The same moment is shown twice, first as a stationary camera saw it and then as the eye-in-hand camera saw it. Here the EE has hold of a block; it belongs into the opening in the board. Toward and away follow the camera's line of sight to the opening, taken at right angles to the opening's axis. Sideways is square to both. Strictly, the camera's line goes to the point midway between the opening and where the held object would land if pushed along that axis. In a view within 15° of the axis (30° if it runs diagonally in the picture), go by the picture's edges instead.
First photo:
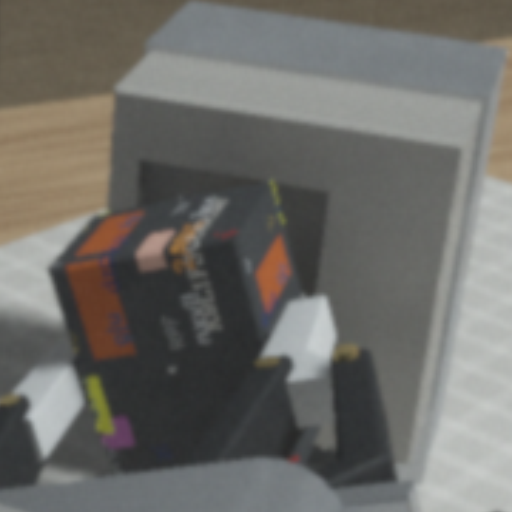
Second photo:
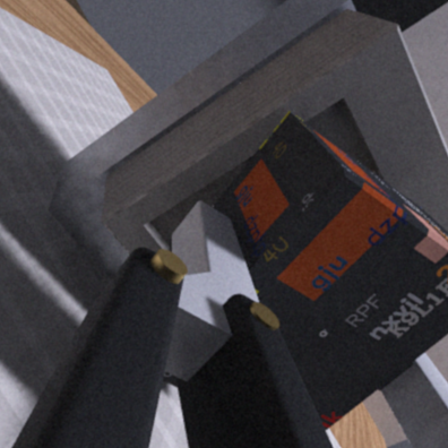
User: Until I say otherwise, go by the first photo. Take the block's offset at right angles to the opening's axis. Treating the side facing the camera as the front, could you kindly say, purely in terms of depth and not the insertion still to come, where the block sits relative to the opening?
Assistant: Behind it
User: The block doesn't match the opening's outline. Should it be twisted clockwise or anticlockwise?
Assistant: clockwise
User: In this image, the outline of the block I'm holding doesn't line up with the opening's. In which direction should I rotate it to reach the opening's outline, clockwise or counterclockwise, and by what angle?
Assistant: Clockwise, 21°.
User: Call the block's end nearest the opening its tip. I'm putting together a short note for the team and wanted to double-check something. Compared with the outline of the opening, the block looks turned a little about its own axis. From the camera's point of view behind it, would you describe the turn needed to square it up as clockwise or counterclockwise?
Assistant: Clockwise
